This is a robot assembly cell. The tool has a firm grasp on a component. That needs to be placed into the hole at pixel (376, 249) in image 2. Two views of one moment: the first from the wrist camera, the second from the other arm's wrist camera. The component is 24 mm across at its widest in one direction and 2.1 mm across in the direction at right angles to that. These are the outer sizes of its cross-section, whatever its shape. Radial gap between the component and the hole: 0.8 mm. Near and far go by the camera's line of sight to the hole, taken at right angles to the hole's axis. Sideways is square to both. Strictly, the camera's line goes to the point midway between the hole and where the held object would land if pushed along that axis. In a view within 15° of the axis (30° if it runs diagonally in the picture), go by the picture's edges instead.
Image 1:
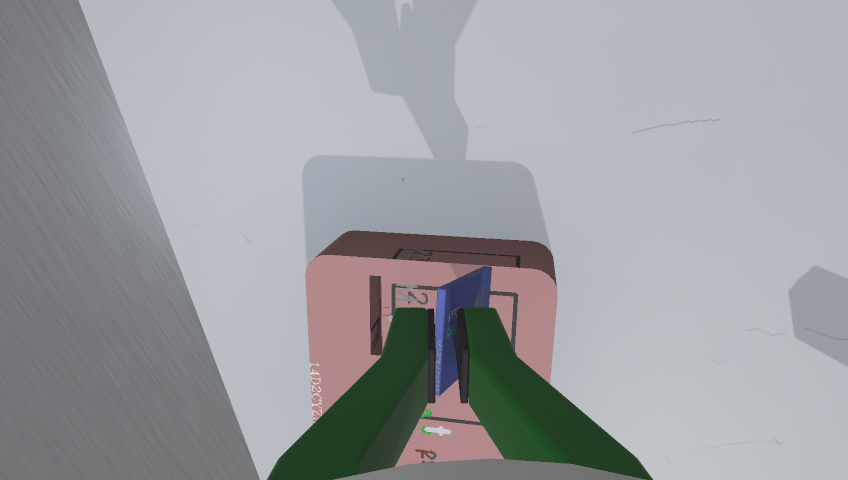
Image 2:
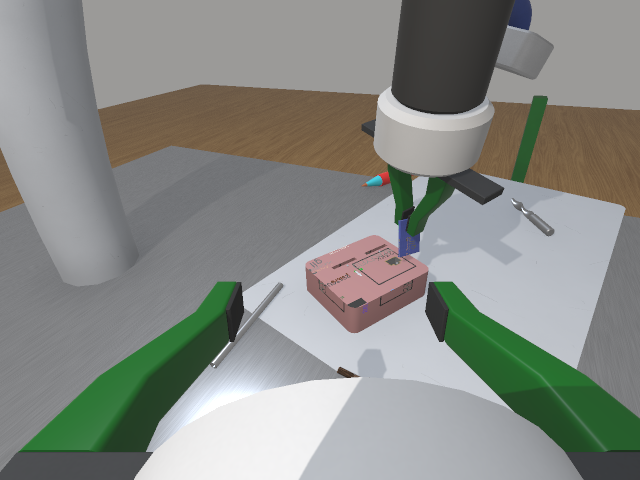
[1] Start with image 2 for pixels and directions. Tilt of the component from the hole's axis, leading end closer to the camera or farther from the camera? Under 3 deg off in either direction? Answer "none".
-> Closer
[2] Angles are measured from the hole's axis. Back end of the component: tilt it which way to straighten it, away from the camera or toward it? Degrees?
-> Toward the camera, 16°
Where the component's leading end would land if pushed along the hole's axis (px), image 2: [408, 262]
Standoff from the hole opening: 8.9 mm
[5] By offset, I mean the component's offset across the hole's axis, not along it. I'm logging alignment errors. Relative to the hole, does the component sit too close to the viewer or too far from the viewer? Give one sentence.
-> It sits too close to the viewer.
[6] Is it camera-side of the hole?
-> Yes.
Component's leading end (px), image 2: [409, 254]
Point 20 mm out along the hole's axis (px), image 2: [377, 231]
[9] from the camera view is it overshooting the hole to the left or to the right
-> to the right
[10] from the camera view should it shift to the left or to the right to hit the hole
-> to the left
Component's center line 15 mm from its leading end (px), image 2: [409, 237]
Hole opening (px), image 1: [376, 316]
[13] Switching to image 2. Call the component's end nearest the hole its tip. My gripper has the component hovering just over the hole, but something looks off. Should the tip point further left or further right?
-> Further left.
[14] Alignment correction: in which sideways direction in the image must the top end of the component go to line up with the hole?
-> Right
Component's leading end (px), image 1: [485, 310]
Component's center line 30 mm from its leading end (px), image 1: [441, 340]
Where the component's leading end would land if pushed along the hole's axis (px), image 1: [487, 297]
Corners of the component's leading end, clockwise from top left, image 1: [484, 265], [492, 266], [485, 353], [478, 352]
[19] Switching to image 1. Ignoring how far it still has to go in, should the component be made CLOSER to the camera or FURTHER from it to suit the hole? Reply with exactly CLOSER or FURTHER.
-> FURTHER
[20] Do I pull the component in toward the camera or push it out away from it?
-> Push it out away from the camera, 19.6 mm.
